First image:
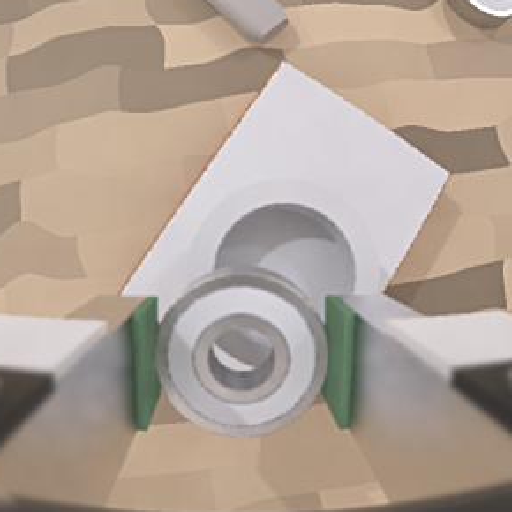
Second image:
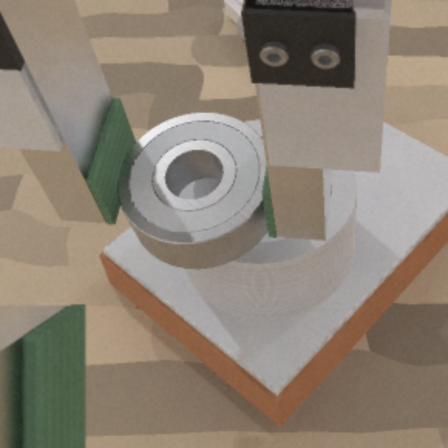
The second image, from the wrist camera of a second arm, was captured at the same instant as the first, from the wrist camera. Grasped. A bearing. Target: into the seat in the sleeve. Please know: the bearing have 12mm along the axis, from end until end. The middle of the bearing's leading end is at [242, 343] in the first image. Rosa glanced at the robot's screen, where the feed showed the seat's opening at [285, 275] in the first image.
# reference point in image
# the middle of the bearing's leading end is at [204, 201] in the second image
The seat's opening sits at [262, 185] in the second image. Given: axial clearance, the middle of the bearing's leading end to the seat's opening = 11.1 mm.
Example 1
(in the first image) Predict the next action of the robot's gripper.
Tilt the bearing's tail end 2.6° right and 8.3° up in the image, pivoting on its leading end. Shift the bearing 11 mm right and 16 mm up in the image. Then guide it straight in.
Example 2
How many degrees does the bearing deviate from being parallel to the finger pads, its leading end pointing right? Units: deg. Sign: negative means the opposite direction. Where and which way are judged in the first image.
2.6
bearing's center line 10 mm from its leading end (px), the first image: [241, 356]
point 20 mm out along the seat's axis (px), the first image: [296, 274]
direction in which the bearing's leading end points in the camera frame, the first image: [0.05, -0.01, 1.00]
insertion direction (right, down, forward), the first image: [0.00, 0.13, 0.99]
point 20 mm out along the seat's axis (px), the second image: [257, 133]
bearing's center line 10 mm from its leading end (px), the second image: [196, 179]
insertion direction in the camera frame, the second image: [0.05, 0.67, 0.74]
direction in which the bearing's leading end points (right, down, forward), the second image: [0.11, 0.56, 0.82]
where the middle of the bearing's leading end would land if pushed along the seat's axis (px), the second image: [209, 229]
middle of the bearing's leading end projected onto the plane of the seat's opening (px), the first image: [241, 336]
